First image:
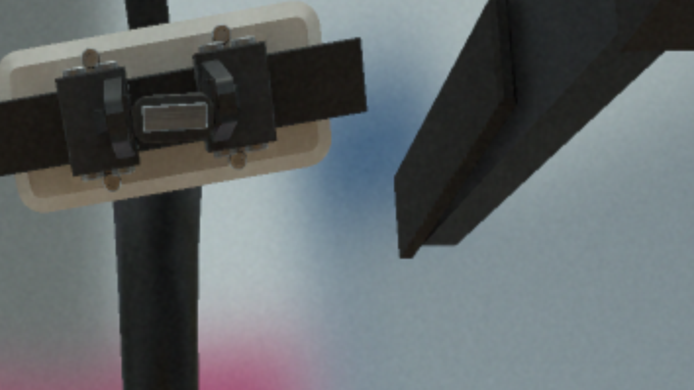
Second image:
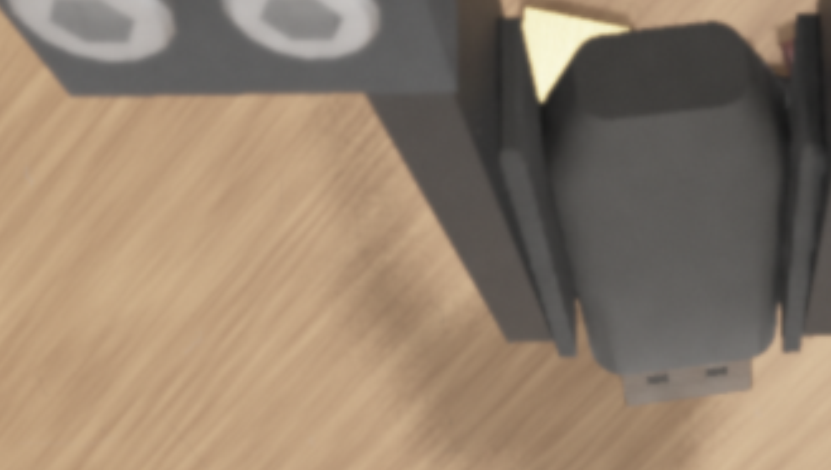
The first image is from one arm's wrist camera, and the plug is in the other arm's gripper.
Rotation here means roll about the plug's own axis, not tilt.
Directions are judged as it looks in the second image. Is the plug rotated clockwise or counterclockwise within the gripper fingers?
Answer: counterclockwise

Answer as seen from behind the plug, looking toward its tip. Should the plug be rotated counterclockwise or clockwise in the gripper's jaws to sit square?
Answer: clockwise

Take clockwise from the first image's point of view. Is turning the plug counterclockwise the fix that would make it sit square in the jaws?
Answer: yes

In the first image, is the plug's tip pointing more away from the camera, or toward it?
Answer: toward

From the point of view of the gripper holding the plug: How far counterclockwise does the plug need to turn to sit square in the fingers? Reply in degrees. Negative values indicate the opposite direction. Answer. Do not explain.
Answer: -6
